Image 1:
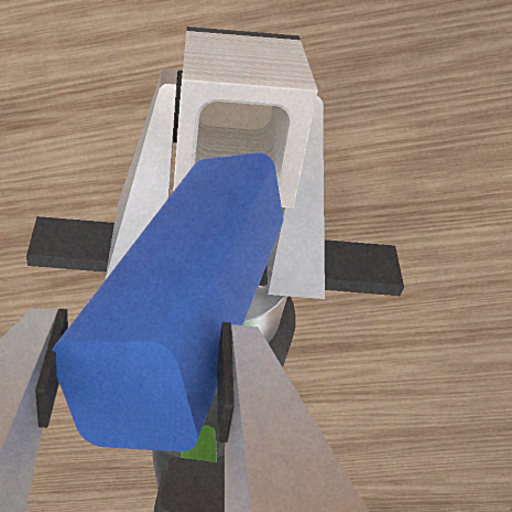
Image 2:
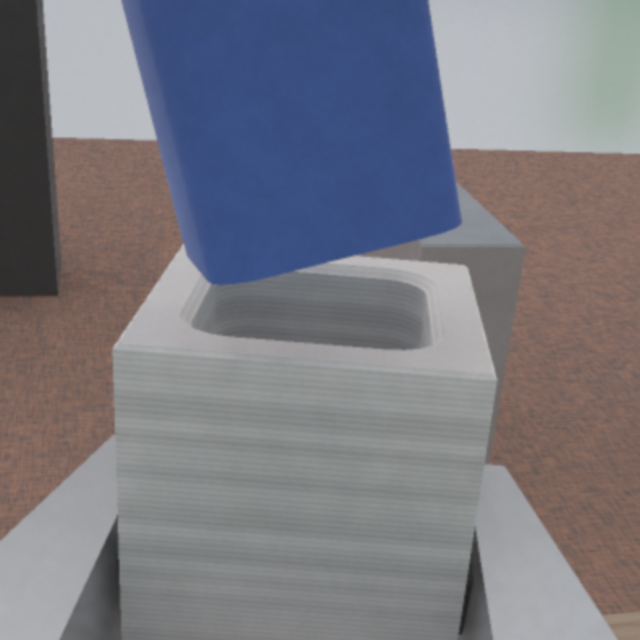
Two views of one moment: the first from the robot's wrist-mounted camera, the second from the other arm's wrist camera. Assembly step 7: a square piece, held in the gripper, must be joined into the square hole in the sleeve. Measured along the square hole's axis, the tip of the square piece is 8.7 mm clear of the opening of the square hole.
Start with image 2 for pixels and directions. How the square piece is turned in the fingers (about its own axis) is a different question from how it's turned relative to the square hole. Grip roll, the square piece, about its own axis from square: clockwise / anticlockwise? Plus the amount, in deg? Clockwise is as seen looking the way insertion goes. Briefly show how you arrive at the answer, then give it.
Across its tip, its midline runs from (196, 268) to (430, 210)
Square in the fingers, that would run from (197, 261) to (437, 216)
So it's rolled about 18° anticlockwise
=> anticlockwise, 18°
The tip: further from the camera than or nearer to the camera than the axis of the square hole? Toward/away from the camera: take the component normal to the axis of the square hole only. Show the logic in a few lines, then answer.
Image 2: tip at (316, 238), square hole at (317, 298)
Image 1: tip at (237, 196), square hole at (241, 148)
Let g be the gap along the axis, d the offset away from image 2's camera, and s the offset to the right in image 2
s ≈ -0.5 mm
In image 2 it looks 5.2 mm out along the axis: 0.95 g + 0.32 d = 5.2
In image 1 it looks 12.0 mm out along the axis: 0.43 g - 0.89 d + 0.15 s = 12.0
Solving: g = 8.6 mm, d = -9.4 mm
=> nearer
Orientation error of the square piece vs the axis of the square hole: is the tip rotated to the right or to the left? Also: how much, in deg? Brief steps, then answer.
Tip at (316, 238)
10 mm back along its center line: (292, 123)
If it were straight, that would be at (323, 122)
The difference has a component of 31.1 px to the left
At about 11.85 px/mm, that's 31.1 / 11.85 = 2.6 mm
Its rear end leans asin(2.6 / 10) = 15° that way, so its tip points to the right
=> right, 15°
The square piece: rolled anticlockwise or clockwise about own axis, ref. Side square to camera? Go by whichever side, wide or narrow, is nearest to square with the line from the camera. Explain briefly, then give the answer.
Across its tip, its midline runs from (196, 268) to (430, 210)
Square to the camera, that would run from (195, 263) to (436, 214)
So it's rolled about 12° anticlockwise
=> anticlockwise
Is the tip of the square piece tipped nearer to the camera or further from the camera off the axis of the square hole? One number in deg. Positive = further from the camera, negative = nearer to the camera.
-5
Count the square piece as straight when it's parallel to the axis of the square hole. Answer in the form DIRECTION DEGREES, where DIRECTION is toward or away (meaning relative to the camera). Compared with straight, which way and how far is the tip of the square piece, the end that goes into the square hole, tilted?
toward 5
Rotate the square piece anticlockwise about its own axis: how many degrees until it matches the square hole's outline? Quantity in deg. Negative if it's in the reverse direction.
-18
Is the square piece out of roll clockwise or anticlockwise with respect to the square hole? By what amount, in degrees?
anticlockwise, 18°
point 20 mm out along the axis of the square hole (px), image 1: (244, 185)
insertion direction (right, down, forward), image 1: [0.05, -0.60, 0.79]
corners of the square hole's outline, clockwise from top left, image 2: (220, 256), (426, 273), (436, 349), (182, 328)
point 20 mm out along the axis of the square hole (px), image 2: (330, 92)
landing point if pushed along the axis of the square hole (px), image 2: (310, 330)
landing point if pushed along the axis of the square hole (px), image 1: (236, 180)
